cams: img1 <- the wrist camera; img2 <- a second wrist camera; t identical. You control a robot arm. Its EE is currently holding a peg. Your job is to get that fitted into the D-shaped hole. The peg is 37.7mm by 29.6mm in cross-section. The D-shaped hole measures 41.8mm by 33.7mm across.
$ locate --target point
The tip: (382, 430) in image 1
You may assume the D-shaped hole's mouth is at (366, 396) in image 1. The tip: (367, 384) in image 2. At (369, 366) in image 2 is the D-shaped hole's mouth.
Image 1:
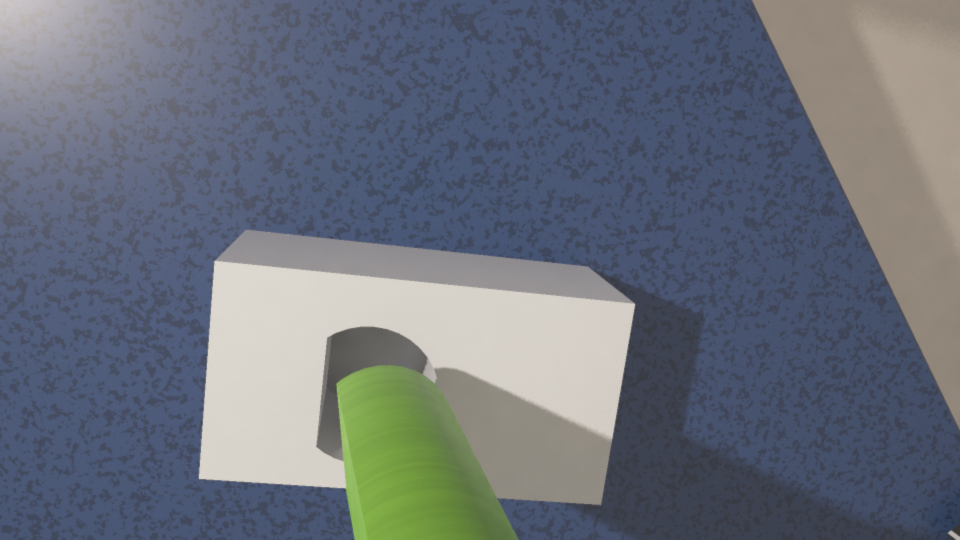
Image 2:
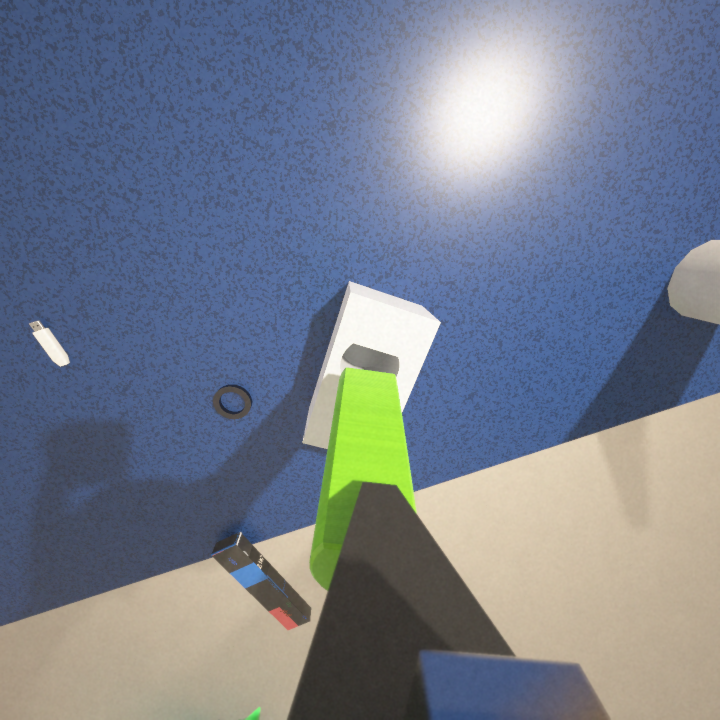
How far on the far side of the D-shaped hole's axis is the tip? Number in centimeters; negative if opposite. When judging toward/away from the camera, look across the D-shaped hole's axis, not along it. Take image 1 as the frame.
0.19

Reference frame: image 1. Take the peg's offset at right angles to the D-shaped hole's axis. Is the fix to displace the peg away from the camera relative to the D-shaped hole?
No

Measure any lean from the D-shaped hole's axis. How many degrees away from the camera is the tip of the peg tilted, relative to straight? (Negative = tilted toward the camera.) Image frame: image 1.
-3°

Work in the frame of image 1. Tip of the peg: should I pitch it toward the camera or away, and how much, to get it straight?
Away, 3°

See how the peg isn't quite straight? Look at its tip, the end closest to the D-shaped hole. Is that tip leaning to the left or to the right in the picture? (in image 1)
Left

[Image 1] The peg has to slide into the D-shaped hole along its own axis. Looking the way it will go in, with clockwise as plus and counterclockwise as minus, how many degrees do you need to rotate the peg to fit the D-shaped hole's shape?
+10°

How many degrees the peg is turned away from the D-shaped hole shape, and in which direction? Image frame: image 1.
10° counterclockwise
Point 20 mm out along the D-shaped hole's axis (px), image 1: (365, 423)
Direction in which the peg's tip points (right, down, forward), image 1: [-0.24, -0.25, 0.94]
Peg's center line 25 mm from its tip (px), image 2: (367, 406)
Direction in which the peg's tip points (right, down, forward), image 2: [0.01, -0.46, 0.89]
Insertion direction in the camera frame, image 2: [-0.06, -0.37, 0.93]
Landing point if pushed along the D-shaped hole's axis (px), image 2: (365, 371)
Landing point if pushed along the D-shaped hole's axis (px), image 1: (381, 402)
